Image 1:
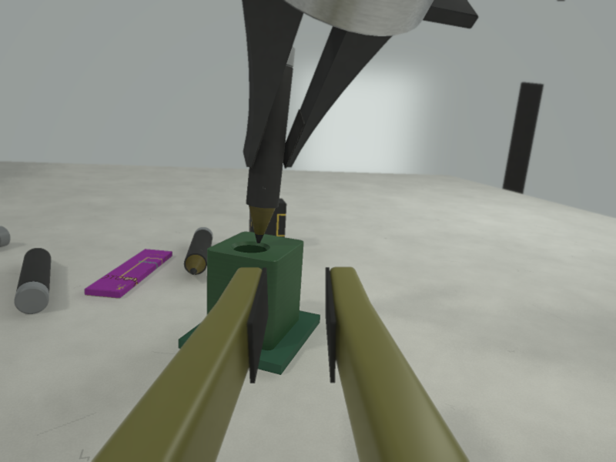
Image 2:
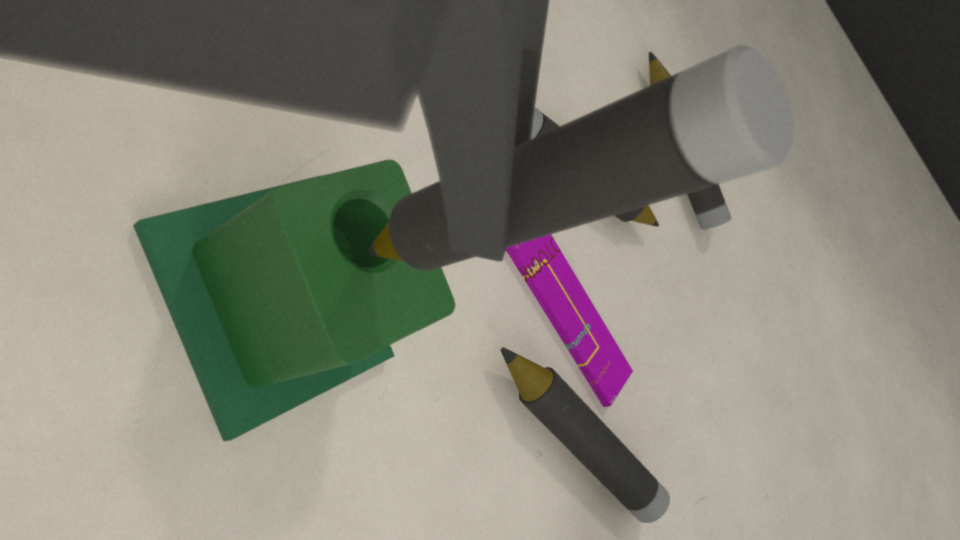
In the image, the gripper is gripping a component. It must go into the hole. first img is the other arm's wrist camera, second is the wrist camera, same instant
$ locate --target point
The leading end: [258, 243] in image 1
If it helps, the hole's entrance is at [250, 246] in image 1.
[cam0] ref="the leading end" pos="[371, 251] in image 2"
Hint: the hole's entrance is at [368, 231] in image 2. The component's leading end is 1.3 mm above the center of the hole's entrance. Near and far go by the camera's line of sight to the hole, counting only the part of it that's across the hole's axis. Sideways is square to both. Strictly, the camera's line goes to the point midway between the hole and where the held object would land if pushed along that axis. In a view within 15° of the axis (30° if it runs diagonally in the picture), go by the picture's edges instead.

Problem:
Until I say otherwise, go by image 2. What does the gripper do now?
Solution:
Swing the component's rear end 2° up in the image and 3° away from the camera, pivoting on its leading end. Shift the component 0.0048 m up in the image and 0.0028 m away from the camera. Then slide it straight in.
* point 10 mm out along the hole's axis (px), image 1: [251, 229]
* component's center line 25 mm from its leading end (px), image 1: [262, 198]
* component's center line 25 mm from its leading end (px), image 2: [431, 228]
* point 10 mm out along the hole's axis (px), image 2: [391, 220]
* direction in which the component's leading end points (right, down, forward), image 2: [-0.65, 0.18, 0.74]
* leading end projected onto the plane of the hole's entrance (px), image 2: [368, 252]
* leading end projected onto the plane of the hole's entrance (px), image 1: [258, 245]

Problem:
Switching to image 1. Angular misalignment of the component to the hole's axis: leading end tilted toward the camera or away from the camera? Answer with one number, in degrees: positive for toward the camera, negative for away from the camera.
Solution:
1

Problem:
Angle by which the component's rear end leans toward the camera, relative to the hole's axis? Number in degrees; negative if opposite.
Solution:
-1
